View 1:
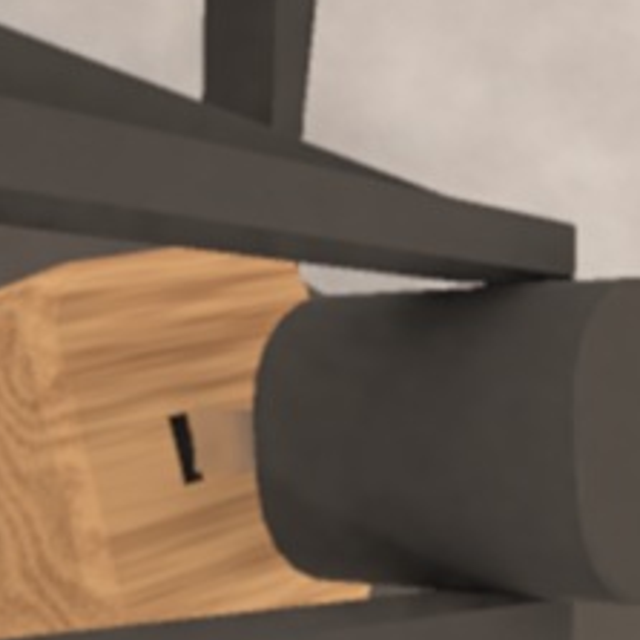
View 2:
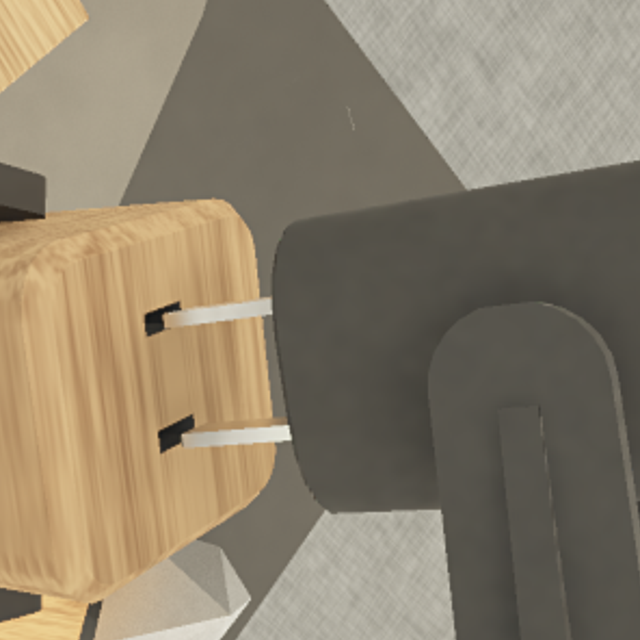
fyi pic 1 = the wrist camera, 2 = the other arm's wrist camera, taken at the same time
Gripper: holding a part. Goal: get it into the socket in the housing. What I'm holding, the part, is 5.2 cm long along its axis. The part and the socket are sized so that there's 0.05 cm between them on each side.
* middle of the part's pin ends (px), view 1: (241, 433)
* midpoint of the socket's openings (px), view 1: (232, 436)
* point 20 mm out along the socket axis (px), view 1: (359, 406)
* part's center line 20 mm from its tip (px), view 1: (387, 434)
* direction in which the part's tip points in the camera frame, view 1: [-0.80, 0.02, 0.59]
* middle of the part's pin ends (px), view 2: (181, 377)
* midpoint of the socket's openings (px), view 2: (170, 376)
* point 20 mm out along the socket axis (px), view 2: (345, 381)
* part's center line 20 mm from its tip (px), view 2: (369, 357)
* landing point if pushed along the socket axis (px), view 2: (169, 377)
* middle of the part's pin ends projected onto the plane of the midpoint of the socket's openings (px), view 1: (232, 435)
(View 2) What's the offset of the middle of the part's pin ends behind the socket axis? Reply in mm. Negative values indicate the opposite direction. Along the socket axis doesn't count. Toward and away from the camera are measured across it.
-0.1
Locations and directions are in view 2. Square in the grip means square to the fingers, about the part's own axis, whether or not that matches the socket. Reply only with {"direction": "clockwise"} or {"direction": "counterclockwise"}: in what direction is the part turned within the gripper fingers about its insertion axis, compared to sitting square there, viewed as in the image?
{"direction": "counterclockwise"}
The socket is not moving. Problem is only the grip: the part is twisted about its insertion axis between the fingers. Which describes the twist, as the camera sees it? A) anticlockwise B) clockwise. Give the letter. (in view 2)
A
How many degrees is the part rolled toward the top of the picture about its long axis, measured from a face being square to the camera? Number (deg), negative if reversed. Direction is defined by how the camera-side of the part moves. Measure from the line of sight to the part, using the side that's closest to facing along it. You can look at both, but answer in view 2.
-6
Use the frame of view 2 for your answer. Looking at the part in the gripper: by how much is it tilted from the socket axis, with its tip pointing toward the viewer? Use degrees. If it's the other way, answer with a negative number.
8
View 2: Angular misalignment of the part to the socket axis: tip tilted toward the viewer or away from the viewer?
toward
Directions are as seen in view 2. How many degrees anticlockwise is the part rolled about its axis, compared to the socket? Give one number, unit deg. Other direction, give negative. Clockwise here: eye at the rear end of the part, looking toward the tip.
-5
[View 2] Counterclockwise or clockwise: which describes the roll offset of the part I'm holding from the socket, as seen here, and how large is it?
Clockwise, 5°.
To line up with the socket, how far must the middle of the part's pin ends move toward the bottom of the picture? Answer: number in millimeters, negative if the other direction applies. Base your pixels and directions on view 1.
0.1
